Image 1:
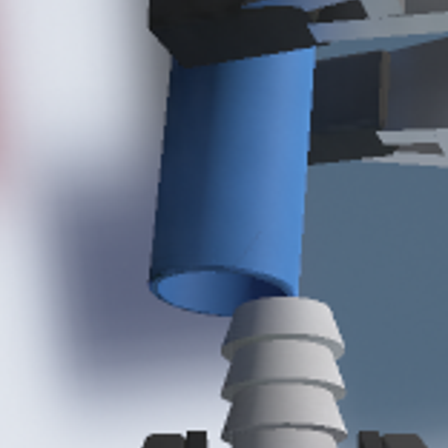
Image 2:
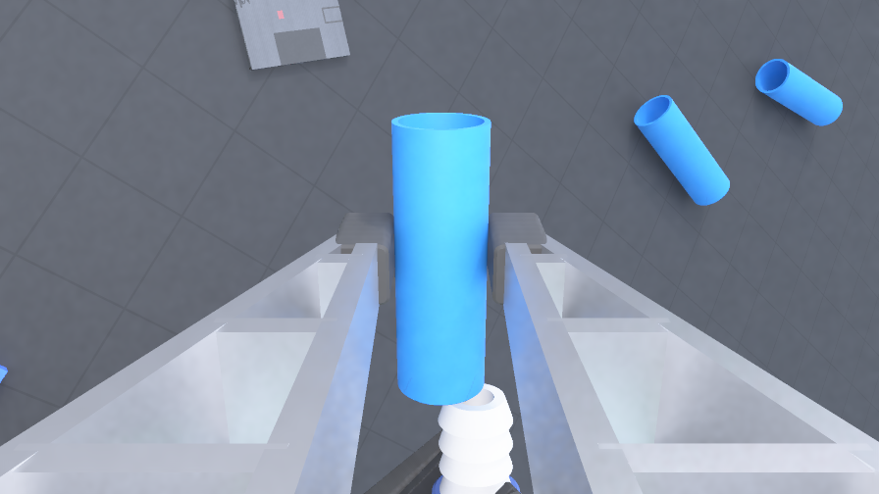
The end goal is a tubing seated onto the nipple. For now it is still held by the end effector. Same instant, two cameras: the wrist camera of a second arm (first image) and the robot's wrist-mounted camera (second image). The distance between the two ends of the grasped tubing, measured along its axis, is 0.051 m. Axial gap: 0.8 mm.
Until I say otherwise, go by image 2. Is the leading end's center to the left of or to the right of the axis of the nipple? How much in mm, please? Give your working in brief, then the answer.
Leading end at [440, 382], nipple at [475, 396]
Gap along the axis ≈ 0.8 mm
Pushed straight on, it lands at [441, 385]
Its miss has a component of 34.2 px left
Scale that way ≈ 5.2 px/mm
Offset = 34.2 / 5.2 = 6.6 mm
Answer: 6.6 mm left
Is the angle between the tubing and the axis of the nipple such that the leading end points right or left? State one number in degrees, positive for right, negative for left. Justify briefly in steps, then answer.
Leading end at [440, 382]
50 mm back along its center line: [441, 126]
If it were straight, that would be at [435, 123]
The difference has a component of 6.0 px right
At about 5.78 px/mm, that's 6.0 / 5.78 = 1.0 mm
Its back end leans asin(1.0 / 50) = 1° that way, so its leading end points left
Answer: -1
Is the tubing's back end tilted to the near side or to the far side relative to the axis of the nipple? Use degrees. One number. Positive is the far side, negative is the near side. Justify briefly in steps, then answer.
Leading end at [440, 382]
50 mm back along its center line: [441, 126]
If it were straight, that would be at [435, 123]
The difference has a component of 2.5 px to the near side
At about 0.64 px/mm, that's 2.5 / 0.64 = 3.9 mm
Its back end leans asin(3.9 / 50) = 4° that way, so its leading end points to the far side
Answer: -4
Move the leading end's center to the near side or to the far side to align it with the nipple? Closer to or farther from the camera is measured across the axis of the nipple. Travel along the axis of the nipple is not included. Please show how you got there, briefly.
Image 2: leading end at [440, 382], nipple at [475, 396]
Image 1: leading end at [222, 294], nipple at [282, 312]
Let g be the gap along the axis, d the offset away from image 2's camera, and s the offset to the right in image 2
s ≈ -6.6 mm
In image 2 it looks 2.7 mm out along the axis: 0.88 g + 0.47 d + 0.01 s = 2.7
In image 1 it looks -6.7 mm across the axis (right is positive): -0.92 d + 0.38 s = -6.7
Solving: g = 0.7 mm, d = 4.6 mm
Answer: Near side
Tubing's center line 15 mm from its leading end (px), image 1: [233, 172]
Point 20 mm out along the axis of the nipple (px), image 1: [280, 155]
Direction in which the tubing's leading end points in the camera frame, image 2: [0.00, 0.94, 0.35]
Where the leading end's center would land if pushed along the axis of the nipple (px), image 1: [222, 301]
